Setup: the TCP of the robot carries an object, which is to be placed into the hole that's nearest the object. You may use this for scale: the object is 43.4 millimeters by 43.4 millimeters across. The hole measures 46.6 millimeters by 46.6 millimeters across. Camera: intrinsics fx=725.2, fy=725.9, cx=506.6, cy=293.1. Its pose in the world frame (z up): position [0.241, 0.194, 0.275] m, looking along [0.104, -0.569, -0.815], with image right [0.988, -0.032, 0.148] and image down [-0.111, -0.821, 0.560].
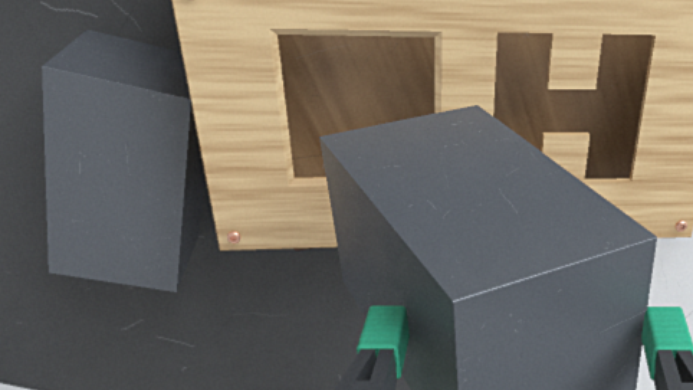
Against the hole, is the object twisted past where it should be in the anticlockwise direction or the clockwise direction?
anticlockwise
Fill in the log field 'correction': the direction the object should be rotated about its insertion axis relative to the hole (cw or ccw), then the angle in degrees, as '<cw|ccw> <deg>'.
cw 4
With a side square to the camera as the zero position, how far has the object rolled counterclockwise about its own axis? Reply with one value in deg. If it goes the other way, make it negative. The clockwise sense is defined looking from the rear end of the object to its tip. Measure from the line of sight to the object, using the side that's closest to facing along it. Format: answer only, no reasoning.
-33
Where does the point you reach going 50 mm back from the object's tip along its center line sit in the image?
[492, 287]
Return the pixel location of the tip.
[408, 195]
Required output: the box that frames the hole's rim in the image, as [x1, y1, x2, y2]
[276, 35, 435, 180]
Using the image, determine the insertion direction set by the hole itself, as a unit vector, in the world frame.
[0.00, 0.00, -1.00]
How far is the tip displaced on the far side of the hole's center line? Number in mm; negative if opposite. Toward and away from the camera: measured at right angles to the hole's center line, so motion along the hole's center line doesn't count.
7
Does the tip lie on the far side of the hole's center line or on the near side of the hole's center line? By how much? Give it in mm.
Far side, 7 mm
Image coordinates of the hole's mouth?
[361, 112]
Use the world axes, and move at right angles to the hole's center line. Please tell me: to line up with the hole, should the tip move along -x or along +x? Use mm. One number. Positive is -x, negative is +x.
12
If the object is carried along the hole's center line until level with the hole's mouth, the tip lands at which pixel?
[403, 134]
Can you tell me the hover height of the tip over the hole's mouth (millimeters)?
44 mm
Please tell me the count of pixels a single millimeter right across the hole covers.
3.2
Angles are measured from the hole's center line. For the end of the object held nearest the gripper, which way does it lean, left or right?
right
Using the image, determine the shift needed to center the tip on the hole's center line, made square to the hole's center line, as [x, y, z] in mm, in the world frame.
[-12.3, 8.4, 0.0]
